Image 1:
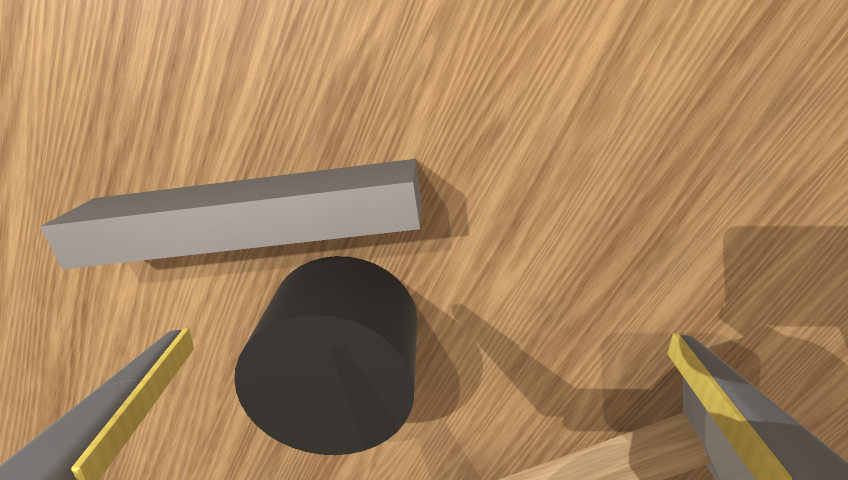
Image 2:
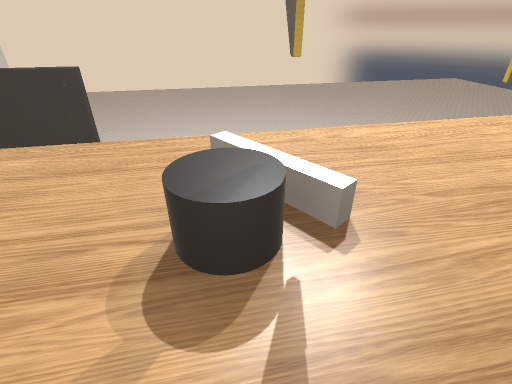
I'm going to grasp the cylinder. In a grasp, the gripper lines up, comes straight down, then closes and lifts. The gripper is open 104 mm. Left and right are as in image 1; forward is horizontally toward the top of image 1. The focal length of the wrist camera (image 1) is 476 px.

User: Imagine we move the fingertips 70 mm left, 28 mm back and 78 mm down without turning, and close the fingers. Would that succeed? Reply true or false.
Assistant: false

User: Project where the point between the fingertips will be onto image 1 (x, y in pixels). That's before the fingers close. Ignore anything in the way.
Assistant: [253, 274]

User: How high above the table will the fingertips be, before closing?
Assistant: 19 mm

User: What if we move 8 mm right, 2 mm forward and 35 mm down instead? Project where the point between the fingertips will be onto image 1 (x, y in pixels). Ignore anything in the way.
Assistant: [456, 258]

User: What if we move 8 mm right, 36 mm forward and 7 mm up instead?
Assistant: [475, 192]

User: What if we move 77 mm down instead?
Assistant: [430, 211]
